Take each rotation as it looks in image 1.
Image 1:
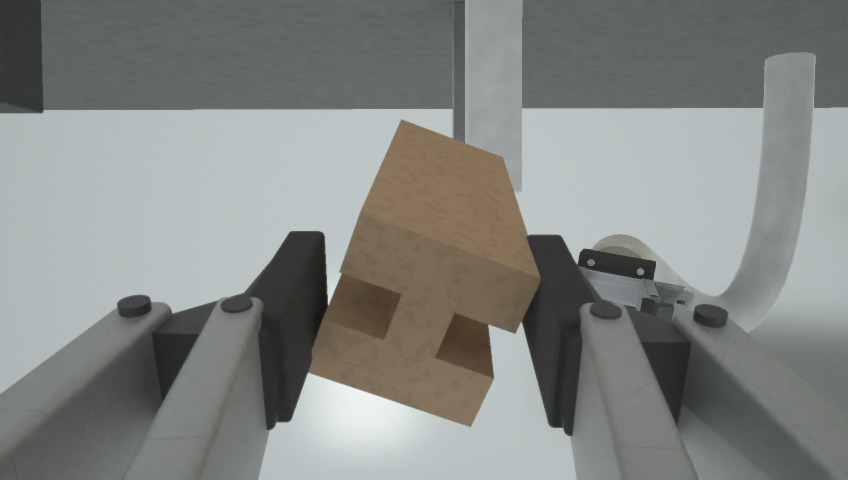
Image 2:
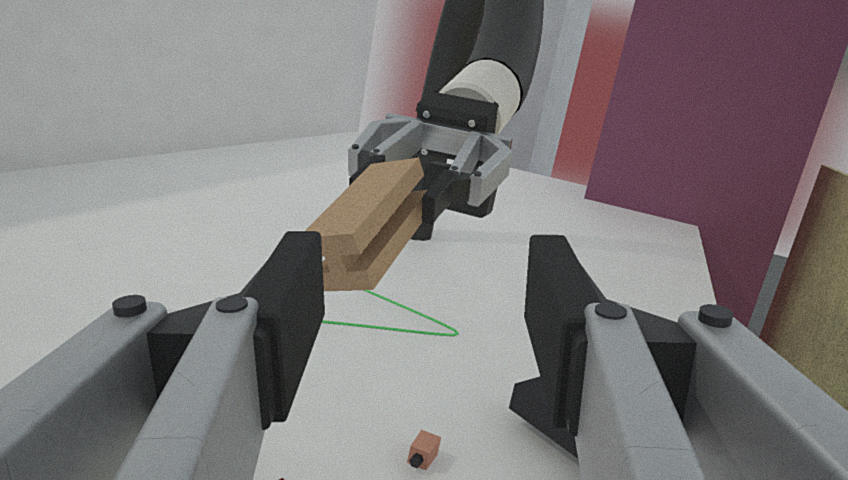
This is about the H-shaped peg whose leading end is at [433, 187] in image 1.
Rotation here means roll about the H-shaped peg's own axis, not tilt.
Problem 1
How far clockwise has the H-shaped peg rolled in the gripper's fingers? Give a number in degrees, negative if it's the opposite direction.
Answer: 20

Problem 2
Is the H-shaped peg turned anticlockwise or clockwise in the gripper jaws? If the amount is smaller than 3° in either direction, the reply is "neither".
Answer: Clockwise
